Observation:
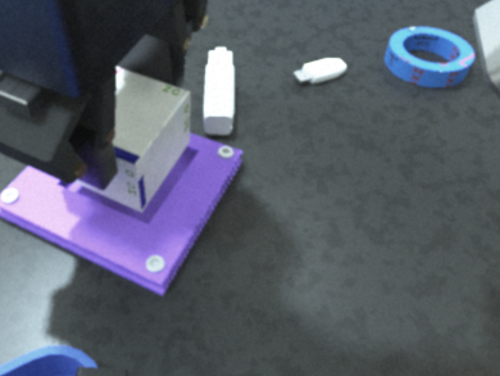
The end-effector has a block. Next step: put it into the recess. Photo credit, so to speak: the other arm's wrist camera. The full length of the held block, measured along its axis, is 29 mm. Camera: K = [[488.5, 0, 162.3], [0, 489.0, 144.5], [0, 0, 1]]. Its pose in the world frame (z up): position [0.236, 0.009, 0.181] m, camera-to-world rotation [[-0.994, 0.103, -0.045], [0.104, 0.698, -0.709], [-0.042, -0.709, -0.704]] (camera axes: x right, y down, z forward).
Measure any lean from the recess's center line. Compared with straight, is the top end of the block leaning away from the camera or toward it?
Toward
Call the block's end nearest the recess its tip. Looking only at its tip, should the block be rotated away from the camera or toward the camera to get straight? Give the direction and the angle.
Toward the camera, 4°
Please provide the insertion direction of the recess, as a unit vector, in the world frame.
[0.00, 0.00, -1.00]
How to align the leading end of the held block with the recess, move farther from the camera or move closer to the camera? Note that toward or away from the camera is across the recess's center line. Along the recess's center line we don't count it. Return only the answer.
Farther
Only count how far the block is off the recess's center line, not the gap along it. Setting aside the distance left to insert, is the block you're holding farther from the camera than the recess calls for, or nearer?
Nearer
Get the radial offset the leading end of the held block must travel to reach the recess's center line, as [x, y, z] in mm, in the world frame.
[-1.5, -1.9, 0.0]
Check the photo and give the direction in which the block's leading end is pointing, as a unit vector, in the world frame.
[0.00, -0.07, -1.00]
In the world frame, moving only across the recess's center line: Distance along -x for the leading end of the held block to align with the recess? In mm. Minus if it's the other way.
1.5
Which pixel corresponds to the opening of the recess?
(129, 166)
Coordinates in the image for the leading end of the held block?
(124, 158)
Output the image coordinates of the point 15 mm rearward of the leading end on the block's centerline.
(121, 133)
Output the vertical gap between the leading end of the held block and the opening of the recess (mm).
7.5
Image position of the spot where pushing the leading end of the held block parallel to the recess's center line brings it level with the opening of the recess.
(126, 170)
